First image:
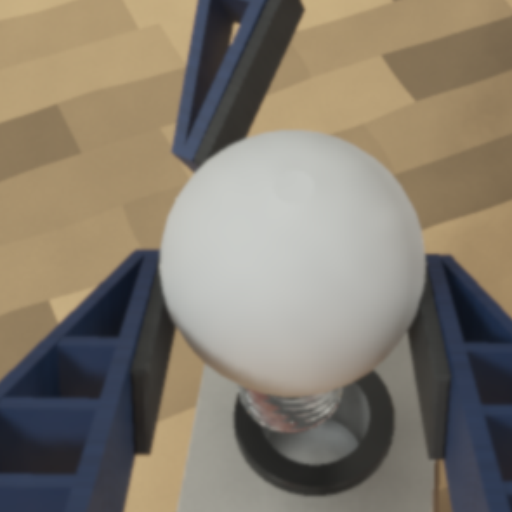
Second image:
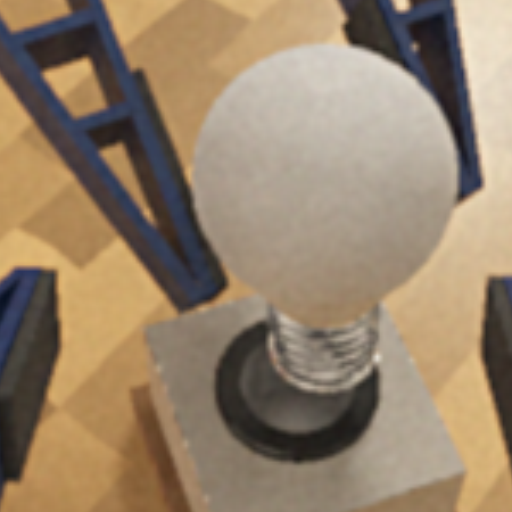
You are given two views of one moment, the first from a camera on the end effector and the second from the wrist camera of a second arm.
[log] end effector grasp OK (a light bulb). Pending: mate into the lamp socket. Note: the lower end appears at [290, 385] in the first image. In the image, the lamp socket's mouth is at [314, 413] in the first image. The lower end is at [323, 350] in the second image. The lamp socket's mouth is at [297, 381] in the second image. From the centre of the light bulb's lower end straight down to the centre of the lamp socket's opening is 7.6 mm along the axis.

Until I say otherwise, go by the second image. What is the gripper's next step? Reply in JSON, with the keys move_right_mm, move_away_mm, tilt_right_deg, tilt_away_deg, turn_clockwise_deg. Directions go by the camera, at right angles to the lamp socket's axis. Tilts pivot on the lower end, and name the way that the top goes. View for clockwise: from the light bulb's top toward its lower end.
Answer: {"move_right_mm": -3.7, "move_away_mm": -1.5, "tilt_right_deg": 3, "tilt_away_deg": -5, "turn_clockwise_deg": 0}
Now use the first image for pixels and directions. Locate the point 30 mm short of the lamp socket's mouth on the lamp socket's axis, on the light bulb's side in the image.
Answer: [319, 308]
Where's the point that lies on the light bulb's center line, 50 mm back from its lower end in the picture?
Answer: [293, 210]
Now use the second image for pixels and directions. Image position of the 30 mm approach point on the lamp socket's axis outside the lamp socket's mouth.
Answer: [303, 272]
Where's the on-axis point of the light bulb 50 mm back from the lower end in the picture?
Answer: [324, 109]
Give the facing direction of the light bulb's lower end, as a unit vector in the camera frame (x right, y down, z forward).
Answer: [0.02, 0.70, 0.71]
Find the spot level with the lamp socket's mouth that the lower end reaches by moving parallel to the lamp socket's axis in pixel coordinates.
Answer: [321, 375]
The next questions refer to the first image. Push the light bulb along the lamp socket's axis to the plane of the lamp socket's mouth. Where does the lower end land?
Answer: [290, 409]
